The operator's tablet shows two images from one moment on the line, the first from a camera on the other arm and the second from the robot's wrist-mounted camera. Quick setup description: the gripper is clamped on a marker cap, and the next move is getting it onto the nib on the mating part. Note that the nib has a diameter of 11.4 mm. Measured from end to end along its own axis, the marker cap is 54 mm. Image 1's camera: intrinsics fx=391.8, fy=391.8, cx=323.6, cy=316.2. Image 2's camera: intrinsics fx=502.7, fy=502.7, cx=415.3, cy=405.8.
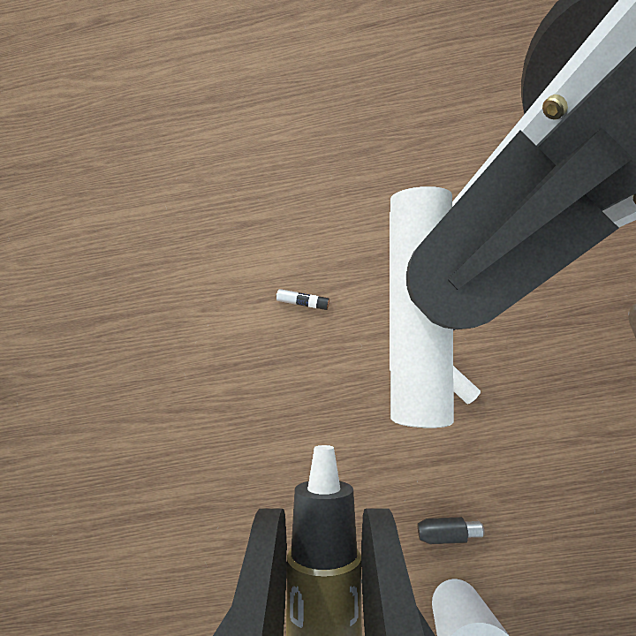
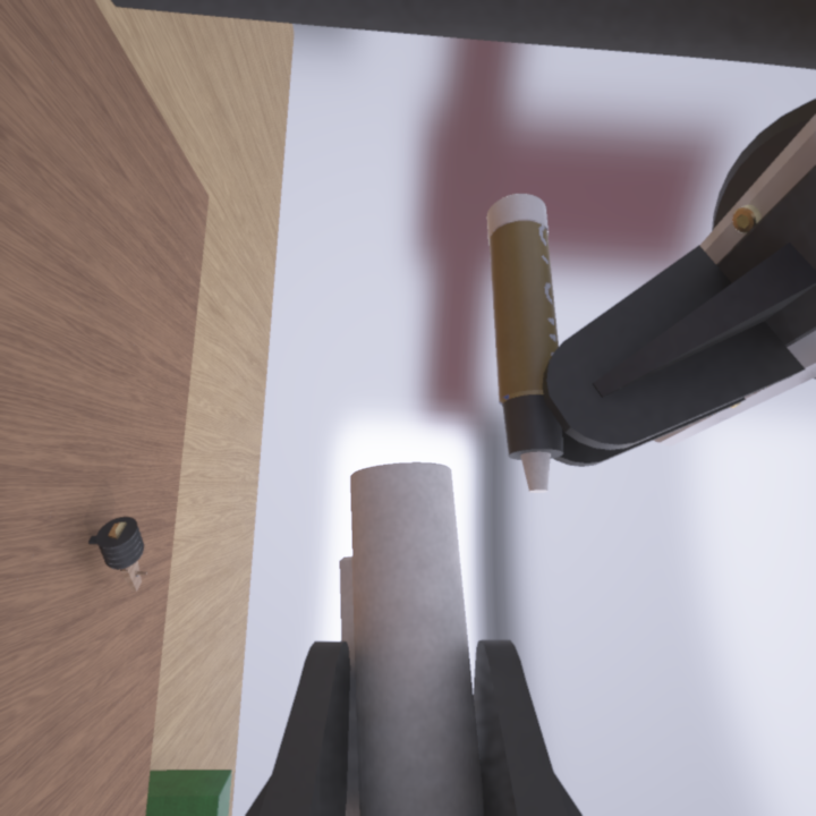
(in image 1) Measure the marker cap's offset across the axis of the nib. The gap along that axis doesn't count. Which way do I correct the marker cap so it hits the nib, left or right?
left

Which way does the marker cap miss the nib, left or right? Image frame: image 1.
right

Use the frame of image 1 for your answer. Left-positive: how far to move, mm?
20 mm

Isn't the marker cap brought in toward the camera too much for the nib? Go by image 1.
No

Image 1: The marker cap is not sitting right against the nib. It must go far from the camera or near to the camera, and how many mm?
Near to the camera, by 28 mm.

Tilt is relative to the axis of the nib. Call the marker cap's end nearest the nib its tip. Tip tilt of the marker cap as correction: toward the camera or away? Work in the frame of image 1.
As correction, the tip should be tilted 4° toward the camera.

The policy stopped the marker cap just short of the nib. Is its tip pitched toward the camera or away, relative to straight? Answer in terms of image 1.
Its tip is pitched away from the camera.
